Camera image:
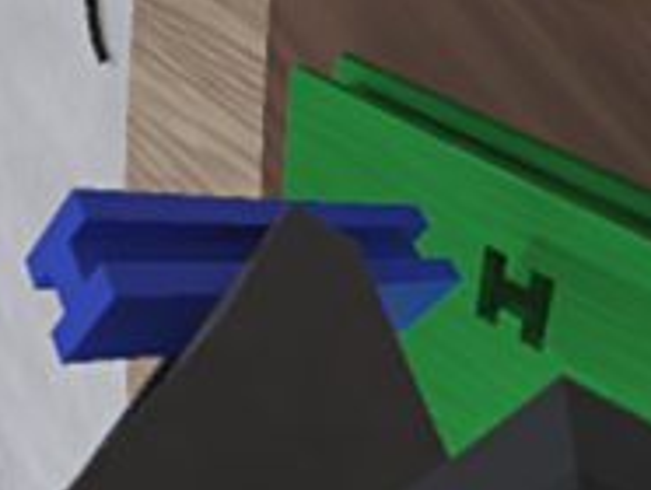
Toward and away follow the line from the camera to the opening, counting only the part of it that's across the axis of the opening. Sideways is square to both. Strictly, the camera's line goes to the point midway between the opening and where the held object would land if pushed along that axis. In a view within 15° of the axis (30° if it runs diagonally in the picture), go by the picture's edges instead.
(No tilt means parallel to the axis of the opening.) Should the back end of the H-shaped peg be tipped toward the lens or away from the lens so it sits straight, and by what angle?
Away from the lens, 14.0°

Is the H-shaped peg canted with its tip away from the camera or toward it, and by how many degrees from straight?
Tip away from the camera, 14.0°

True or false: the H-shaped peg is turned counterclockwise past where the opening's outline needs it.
False

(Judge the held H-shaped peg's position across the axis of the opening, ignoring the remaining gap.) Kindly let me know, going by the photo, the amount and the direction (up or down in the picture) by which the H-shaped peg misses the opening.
Up, 9.6 mm

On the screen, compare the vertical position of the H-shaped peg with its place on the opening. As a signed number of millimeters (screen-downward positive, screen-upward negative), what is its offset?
-9.6 mm

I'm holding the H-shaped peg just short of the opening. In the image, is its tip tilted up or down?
Down
